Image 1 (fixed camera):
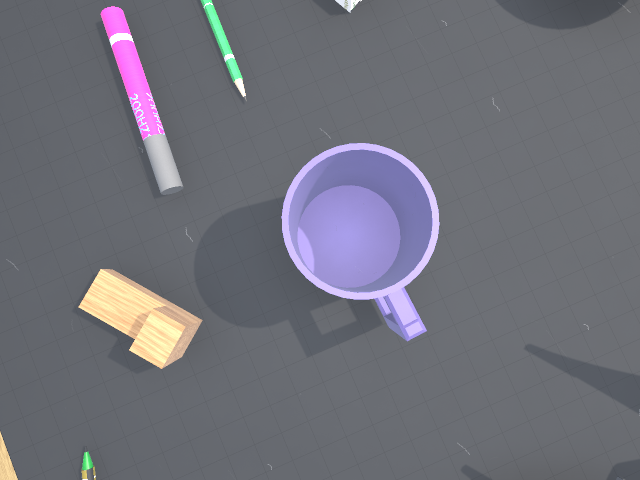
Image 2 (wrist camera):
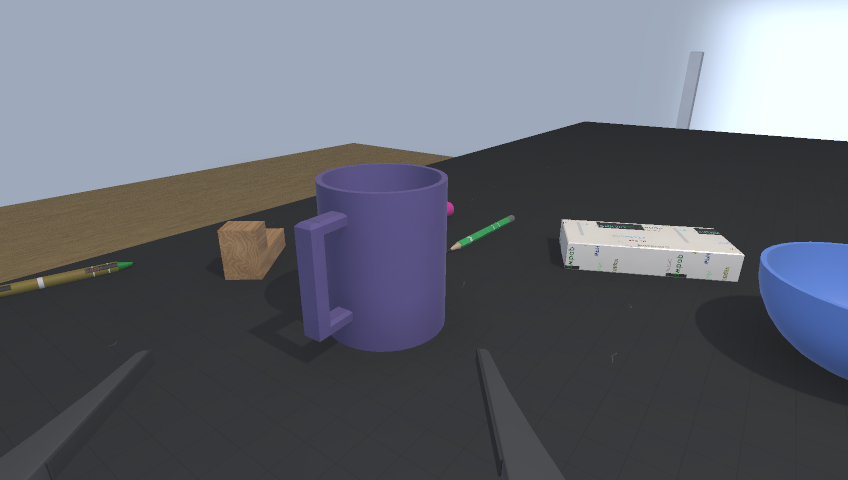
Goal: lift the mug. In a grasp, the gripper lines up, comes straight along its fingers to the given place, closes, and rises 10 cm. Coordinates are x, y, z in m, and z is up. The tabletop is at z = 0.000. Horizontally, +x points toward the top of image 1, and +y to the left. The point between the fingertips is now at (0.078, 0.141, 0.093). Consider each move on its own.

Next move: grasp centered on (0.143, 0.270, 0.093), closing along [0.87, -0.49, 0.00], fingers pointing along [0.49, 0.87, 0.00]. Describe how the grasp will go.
It slips out as the fingers close.

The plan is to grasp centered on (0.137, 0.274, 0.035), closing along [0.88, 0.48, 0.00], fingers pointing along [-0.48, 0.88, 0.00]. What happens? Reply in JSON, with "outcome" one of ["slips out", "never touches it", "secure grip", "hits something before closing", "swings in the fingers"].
{"outcome": "hits something before closing"}

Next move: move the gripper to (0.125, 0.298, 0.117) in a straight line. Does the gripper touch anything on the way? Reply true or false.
false
